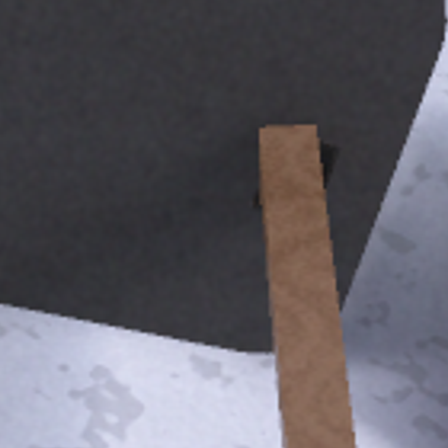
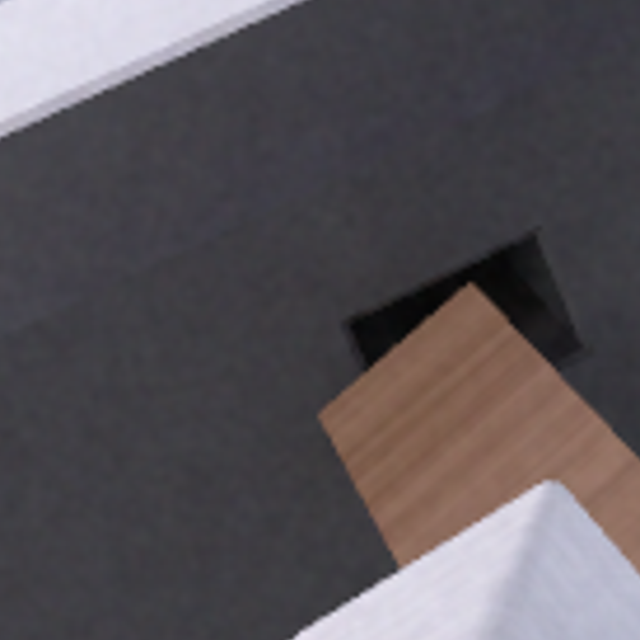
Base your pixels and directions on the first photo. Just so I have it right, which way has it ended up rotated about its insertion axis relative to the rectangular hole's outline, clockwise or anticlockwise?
Anticlockwise
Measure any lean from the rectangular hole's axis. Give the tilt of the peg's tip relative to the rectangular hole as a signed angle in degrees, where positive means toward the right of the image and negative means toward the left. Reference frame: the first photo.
-5.2°
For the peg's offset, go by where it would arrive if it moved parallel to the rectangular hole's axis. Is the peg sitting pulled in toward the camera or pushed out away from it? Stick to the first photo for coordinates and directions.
Pulled in toward the camera, 3 mm.
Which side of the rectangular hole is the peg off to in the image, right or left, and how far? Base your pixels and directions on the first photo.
Left, 1 mm
